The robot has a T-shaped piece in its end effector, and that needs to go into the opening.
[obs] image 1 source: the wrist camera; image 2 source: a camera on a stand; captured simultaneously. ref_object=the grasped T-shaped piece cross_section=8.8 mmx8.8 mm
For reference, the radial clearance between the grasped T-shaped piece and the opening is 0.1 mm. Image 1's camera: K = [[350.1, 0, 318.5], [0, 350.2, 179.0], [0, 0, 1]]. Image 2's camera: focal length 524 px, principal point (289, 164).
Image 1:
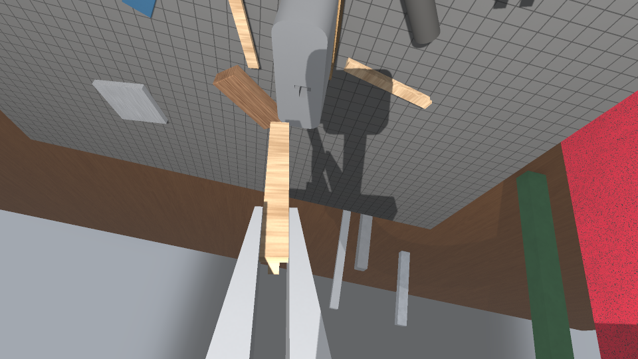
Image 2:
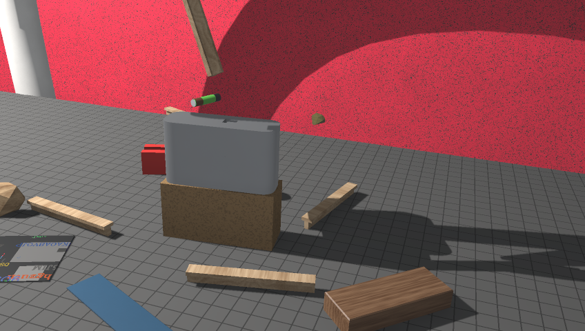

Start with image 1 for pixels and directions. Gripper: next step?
Swing the T-shaped piece's tail end 7 deg to the left and 24 deg away from the viewer, pivoting on its tip. Move the T-shaped piece 7 mm to the right and 6 mm away from the viewer. Then push it straight in.
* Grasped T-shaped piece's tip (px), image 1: (279, 130)
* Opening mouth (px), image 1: (302, 92)
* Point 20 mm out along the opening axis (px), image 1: (295, 121)
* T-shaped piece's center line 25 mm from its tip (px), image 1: (278, 161)
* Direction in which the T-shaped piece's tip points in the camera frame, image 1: [-0.06, -0.65, 0.76]
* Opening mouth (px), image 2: (230, 121)
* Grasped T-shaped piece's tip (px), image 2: (216, 74)
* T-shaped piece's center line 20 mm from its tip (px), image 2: (206, 43)
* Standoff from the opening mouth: 32 mm
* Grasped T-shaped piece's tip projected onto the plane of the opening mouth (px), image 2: (217, 122)
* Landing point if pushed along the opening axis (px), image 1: (292, 80)

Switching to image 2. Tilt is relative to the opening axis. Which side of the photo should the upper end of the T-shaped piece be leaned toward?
The right.
